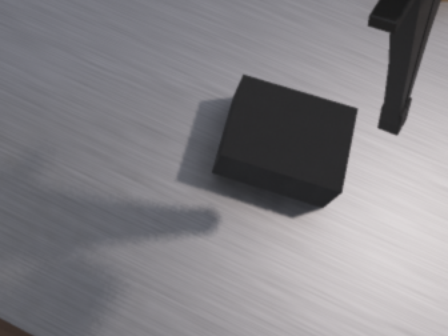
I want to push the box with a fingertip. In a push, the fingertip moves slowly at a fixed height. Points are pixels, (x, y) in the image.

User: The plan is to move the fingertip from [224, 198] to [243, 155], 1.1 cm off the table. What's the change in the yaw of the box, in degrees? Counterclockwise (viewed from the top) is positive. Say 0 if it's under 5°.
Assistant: -23
